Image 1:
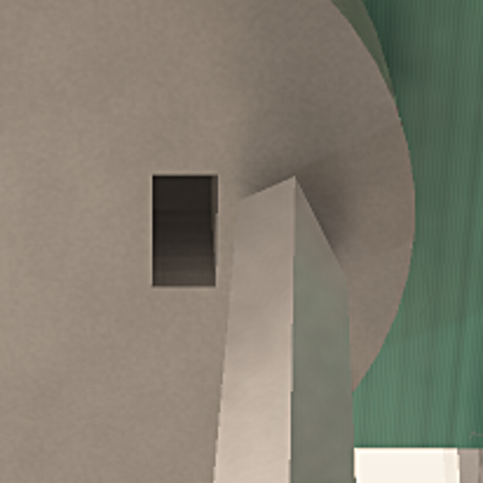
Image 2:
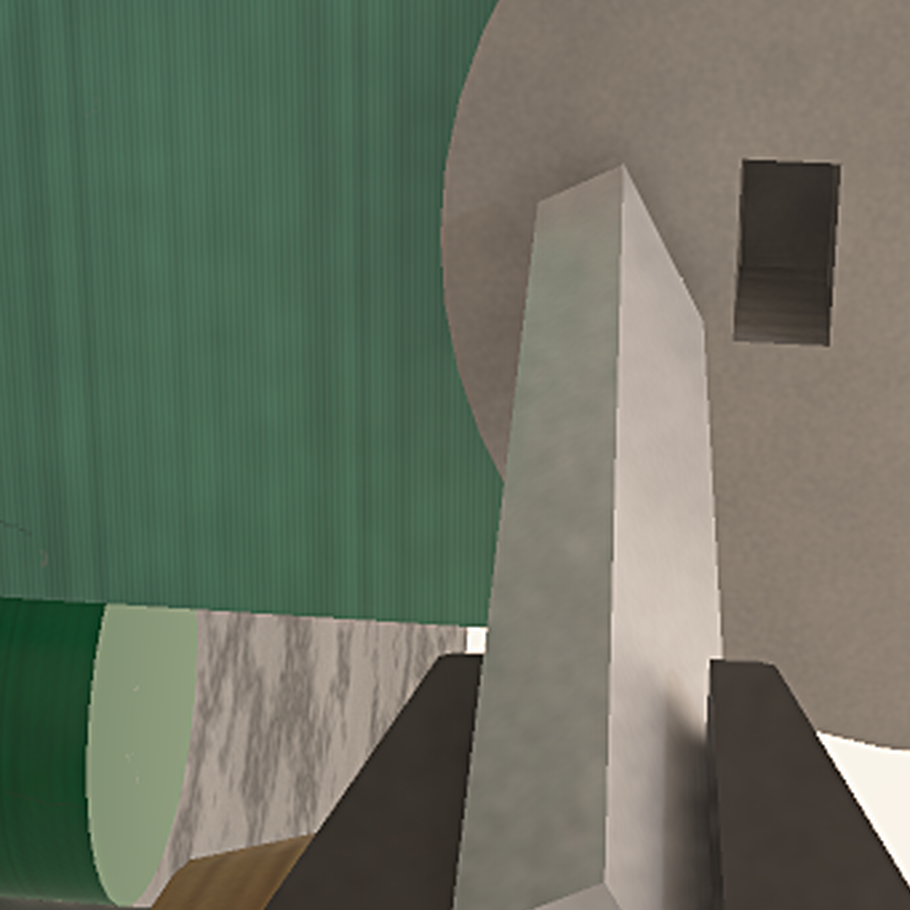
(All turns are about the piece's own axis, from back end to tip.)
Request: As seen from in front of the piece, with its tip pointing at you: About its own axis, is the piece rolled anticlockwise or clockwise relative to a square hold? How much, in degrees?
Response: clockwise, 27 degrees
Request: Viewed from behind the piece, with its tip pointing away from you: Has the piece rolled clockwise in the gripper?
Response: no
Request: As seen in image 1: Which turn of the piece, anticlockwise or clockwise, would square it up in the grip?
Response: clockwise
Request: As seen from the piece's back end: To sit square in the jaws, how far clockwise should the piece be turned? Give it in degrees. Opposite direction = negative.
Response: 27
